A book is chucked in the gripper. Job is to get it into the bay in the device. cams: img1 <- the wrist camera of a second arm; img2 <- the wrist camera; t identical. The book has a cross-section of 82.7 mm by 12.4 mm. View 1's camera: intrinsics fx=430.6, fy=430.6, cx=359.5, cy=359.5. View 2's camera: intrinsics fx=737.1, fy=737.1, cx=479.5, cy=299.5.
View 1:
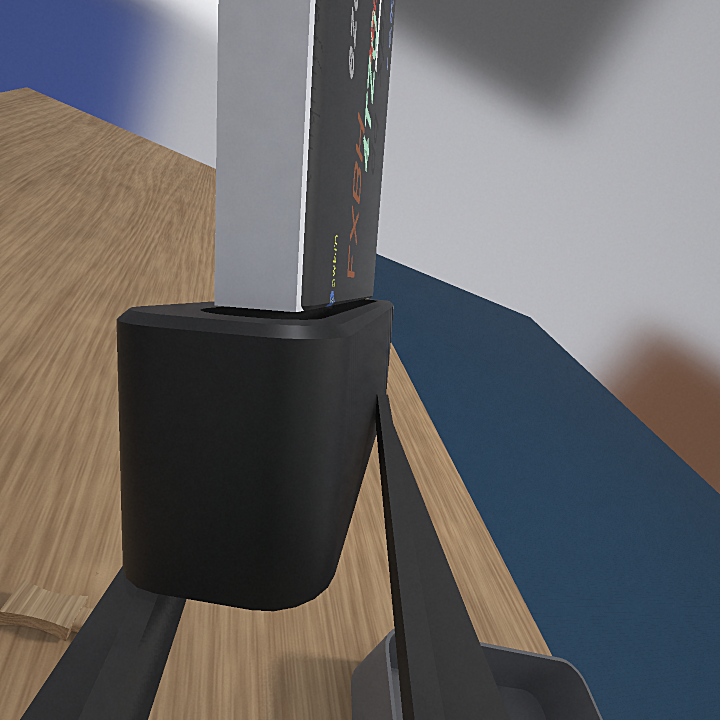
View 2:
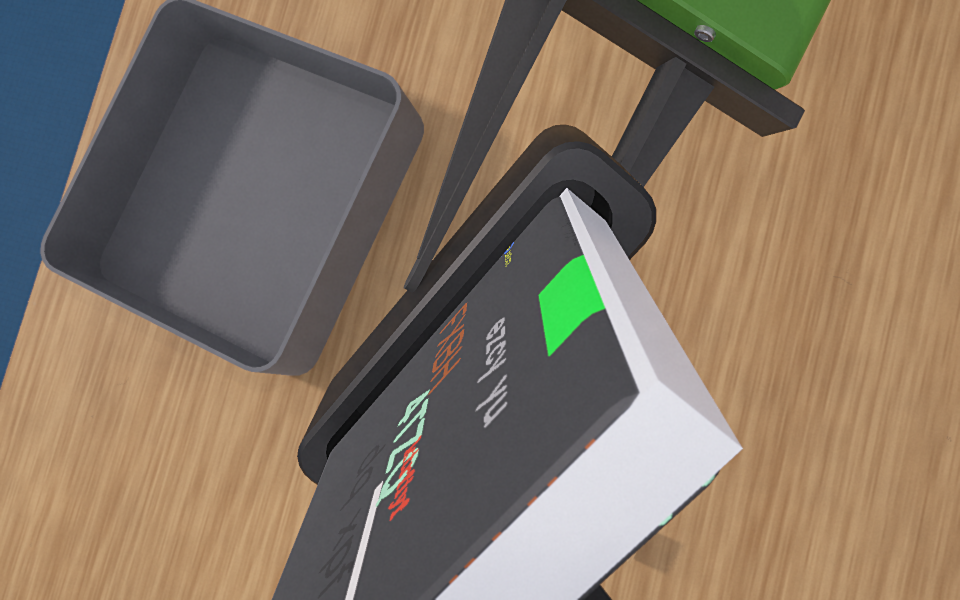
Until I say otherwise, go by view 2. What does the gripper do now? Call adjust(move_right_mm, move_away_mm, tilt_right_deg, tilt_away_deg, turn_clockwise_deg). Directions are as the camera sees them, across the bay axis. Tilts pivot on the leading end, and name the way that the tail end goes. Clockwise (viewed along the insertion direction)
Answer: adjust(0.8, -1.2, 0, 0, 0)
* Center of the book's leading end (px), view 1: (326, 299)
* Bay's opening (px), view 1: (324, 303)
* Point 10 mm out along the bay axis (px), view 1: (327, 255)
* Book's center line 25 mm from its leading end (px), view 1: (333, 177)
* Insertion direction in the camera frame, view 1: [-0.07, 0.98, 0.18]
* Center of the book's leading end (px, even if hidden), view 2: (455, 350)
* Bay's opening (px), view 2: (460, 344)
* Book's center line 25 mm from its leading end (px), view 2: (448, 405)
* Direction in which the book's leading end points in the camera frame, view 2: [0.02, -0.33, 0.94]
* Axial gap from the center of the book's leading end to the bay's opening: 0.07 cm
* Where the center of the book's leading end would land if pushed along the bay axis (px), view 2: (456, 349)
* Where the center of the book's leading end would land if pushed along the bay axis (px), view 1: (326, 303)
